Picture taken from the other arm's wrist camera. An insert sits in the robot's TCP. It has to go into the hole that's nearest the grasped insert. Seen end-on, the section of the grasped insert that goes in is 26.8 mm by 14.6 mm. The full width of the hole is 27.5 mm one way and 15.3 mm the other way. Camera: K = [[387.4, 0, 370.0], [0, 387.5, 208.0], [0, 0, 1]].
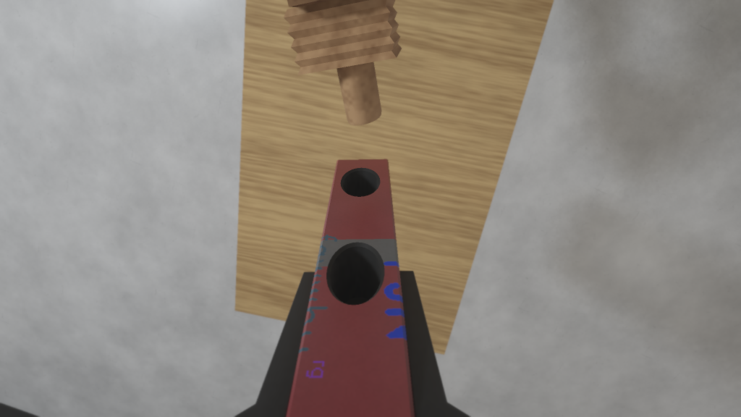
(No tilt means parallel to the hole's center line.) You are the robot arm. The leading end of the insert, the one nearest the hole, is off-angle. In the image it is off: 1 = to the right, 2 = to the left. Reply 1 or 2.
1
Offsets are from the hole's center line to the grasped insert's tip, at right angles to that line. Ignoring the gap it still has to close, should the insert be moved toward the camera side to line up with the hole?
Yes
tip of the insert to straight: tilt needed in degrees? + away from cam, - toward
+4.0°
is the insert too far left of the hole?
no
